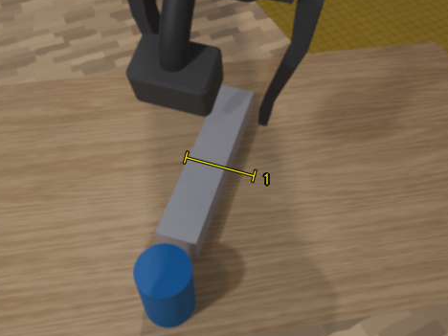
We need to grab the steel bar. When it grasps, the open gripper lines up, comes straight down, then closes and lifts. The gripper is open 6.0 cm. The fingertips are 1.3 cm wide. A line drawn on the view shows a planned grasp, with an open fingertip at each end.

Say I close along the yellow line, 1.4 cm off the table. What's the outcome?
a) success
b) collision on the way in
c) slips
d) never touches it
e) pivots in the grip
a
